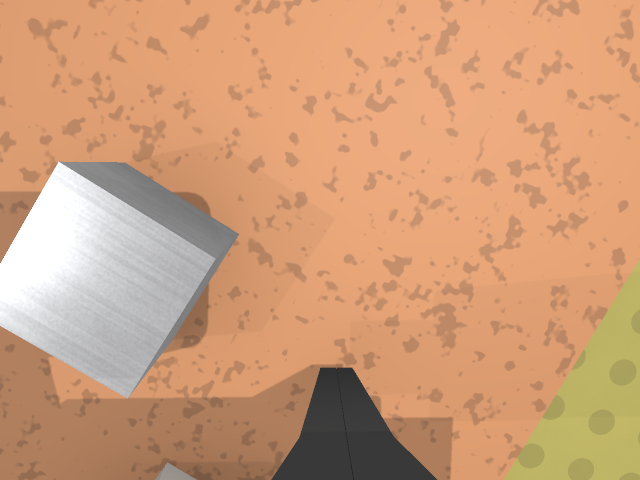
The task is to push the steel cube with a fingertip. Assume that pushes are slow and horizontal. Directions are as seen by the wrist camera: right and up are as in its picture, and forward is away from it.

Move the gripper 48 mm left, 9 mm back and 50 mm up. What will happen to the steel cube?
It slides, and turns counterclockwise by about 35° (seen from above).
